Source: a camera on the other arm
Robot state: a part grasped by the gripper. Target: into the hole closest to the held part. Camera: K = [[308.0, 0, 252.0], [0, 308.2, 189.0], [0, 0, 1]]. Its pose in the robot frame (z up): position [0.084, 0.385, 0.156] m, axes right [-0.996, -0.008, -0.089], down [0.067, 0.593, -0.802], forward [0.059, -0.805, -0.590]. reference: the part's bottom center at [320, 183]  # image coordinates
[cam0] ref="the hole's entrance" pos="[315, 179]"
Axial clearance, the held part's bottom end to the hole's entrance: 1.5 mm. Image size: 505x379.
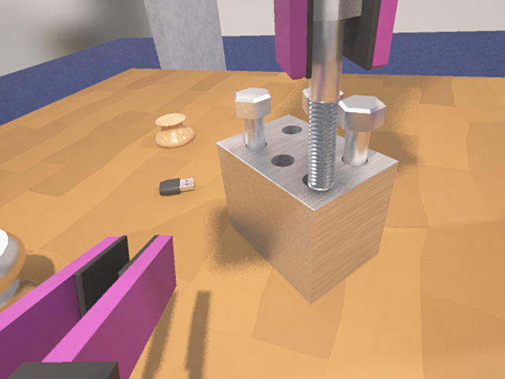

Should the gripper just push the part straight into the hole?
Not yet. Move the part 2.3 mm left and 5.2 mm away from the camera. Then push it straight in.
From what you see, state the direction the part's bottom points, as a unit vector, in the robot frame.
[0.00, 0.03, -1.00]
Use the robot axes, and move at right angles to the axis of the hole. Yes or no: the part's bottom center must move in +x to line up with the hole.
Yes
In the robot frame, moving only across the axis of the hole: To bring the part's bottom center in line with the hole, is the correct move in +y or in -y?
-y
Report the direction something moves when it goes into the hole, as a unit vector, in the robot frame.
[0.00, 0.00, -1.00]
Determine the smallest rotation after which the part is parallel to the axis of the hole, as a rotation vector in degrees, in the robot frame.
[-2, 0, 0]
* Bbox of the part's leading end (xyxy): [308, 177, 333, 190]
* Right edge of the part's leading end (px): [333, 184]
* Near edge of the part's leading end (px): [320, 190]
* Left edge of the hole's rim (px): [302, 179]
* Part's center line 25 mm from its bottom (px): [322, 134]
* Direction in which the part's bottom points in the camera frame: [0.09, 0.82, 0.56]
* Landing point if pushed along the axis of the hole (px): [320, 186]
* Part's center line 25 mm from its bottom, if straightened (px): [322, 135]
